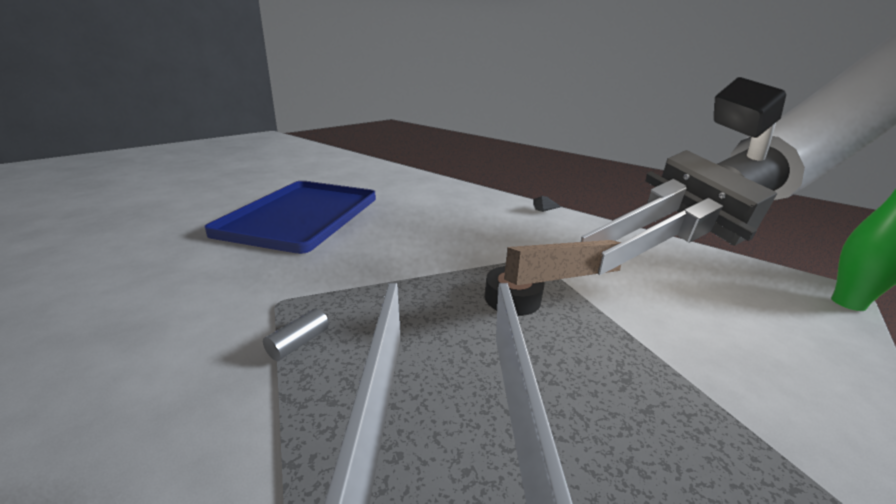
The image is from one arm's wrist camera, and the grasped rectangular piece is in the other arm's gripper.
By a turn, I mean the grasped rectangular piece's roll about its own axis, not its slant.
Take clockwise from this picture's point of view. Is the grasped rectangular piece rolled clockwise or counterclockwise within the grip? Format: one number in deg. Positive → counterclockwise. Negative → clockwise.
22
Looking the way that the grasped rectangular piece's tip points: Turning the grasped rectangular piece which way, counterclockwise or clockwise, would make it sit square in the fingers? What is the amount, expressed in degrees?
Counterclockwise, 22°
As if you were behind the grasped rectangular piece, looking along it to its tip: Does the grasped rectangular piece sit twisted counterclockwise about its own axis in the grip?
No
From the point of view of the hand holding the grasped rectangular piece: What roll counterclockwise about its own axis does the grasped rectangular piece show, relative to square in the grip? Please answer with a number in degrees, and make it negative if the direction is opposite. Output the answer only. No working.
-22
